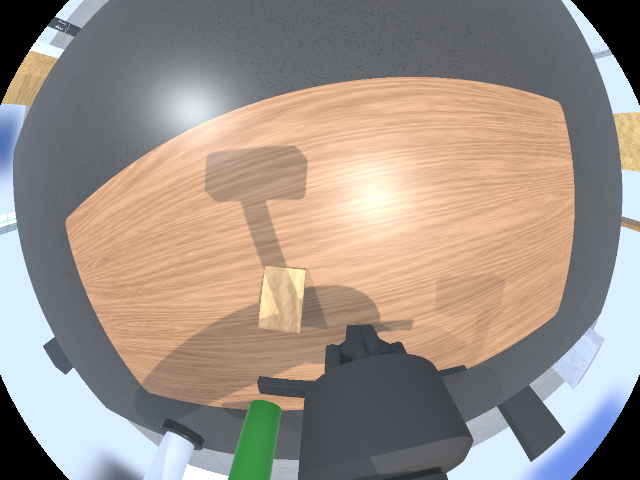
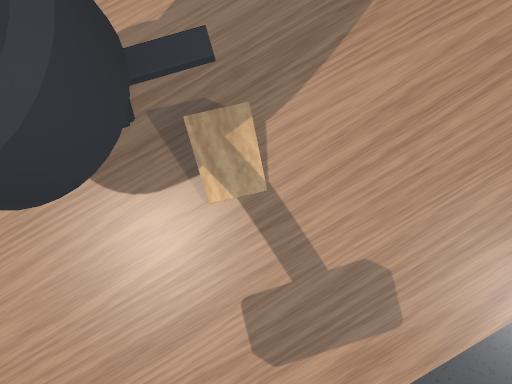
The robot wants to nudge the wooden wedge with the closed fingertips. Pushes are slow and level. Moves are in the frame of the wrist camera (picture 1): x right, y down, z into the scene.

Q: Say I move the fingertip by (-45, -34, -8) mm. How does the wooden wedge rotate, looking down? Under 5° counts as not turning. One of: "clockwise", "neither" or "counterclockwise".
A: counterclockwise

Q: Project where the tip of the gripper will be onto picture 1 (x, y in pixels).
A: (293, 289)

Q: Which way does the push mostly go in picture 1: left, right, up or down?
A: left

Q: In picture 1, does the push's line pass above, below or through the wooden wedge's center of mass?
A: Above it

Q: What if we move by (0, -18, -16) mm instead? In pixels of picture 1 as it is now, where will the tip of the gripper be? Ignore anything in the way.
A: (364, 316)
